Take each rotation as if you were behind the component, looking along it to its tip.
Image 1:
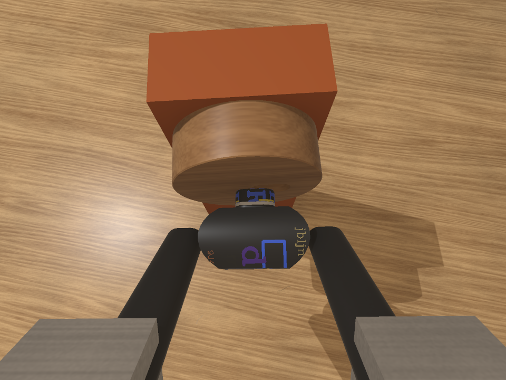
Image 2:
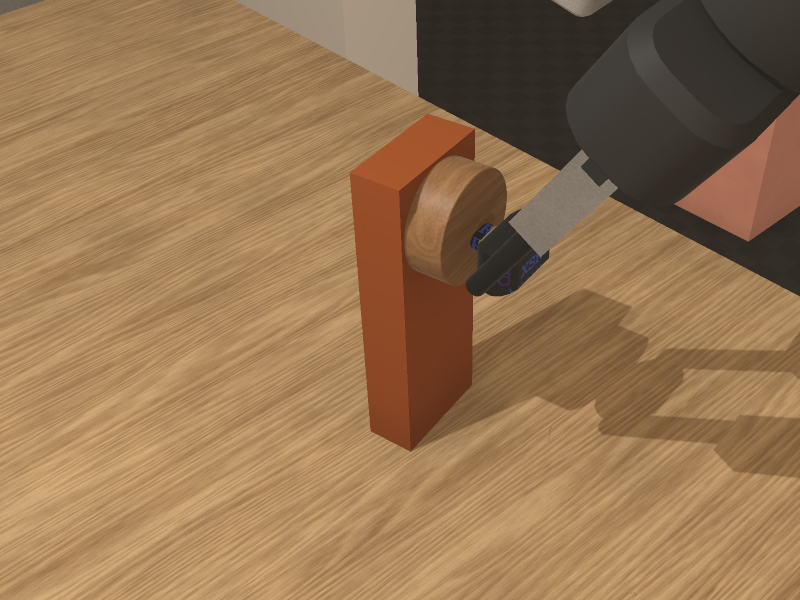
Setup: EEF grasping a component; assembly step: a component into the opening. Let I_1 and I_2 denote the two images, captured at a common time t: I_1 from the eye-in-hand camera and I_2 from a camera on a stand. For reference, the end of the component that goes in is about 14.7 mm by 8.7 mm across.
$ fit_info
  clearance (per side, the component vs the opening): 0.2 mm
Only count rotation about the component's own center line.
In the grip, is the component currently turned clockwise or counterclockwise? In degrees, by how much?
counterclockwise, 4°
